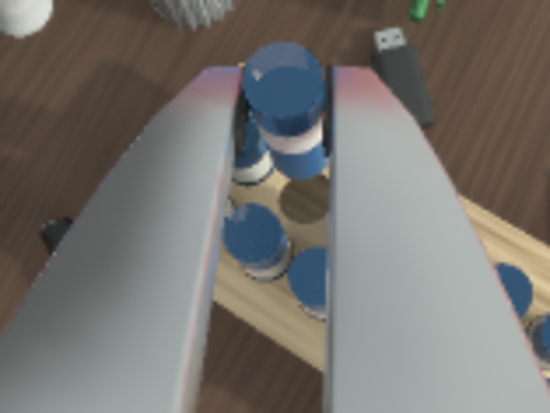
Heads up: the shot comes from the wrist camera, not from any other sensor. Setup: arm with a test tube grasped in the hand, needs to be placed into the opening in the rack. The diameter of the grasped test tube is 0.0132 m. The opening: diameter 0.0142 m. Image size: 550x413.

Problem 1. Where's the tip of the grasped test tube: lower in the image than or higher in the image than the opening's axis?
higher
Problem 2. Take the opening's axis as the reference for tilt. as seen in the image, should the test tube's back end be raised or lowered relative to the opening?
it should be raised.
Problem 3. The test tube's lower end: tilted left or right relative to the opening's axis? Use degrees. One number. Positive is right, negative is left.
-1
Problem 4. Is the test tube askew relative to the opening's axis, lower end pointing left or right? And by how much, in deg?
left, 1 degree
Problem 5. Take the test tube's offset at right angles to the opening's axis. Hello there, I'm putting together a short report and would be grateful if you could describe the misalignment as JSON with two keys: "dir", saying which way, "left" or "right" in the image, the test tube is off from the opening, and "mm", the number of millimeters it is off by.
{"dir": "right", "mm": 1}
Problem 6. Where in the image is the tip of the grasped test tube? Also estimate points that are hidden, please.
(300, 150)
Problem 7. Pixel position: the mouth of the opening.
(305, 196)
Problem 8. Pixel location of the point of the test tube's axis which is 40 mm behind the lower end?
(285, 93)
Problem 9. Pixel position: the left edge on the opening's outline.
(277, 196)
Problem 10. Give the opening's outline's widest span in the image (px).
57 px
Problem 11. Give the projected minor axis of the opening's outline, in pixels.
55 px
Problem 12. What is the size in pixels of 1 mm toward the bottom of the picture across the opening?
3.9
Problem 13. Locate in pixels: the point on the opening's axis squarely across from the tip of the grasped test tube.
(293, 158)
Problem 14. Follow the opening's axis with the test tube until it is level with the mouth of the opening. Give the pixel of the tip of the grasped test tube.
(311, 189)
